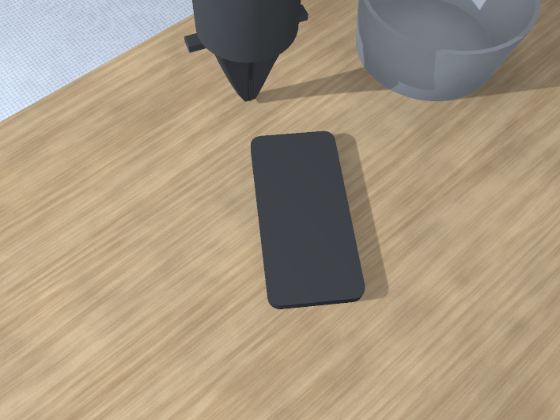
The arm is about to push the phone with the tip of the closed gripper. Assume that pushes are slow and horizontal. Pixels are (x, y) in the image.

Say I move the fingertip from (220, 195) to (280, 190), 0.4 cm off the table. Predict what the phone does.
It slides, and turns clockwise by about 15° (seen from above).
